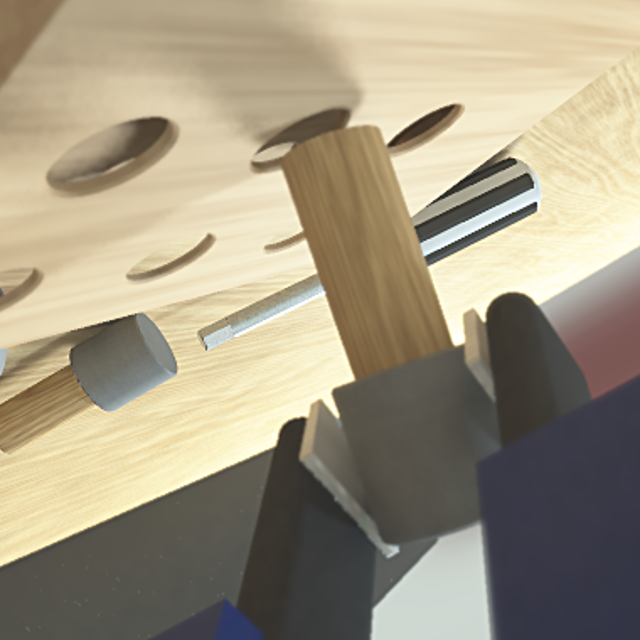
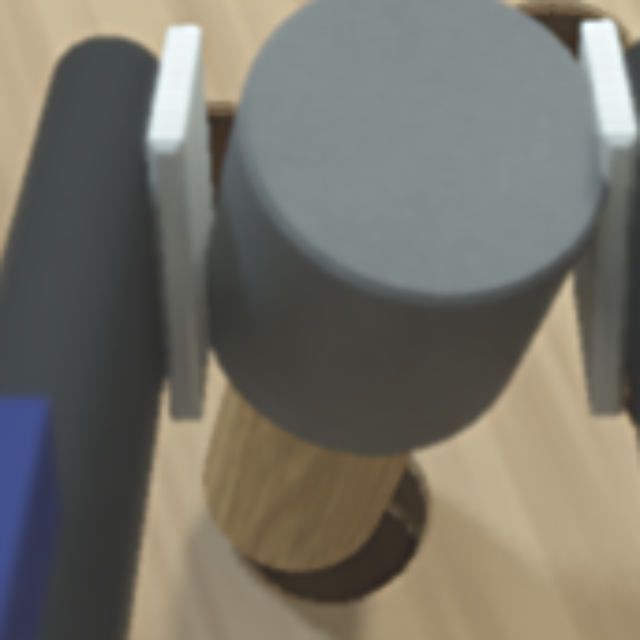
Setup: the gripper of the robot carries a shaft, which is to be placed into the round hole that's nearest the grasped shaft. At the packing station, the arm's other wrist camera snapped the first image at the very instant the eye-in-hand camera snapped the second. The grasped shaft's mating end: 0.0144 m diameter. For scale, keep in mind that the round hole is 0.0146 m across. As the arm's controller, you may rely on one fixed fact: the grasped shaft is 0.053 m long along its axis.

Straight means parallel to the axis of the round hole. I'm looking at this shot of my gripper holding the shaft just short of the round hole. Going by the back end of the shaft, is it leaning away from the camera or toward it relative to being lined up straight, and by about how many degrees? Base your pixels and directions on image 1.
Away from the camera, 3°
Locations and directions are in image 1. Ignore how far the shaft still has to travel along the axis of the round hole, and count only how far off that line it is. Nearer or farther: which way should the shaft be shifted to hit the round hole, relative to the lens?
Nearer
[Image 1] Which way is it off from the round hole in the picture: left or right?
Right
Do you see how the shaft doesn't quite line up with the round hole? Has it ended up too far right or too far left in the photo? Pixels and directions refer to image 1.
It's ended up too far right.
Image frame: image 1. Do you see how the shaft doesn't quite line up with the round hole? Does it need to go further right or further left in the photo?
It needs to go further left.
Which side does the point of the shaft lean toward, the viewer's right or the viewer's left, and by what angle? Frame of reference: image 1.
The viewer's right, 11°
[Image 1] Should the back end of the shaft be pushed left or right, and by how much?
Right, 11°
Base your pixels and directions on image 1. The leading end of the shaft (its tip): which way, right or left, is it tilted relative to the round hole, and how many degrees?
Right, 11°
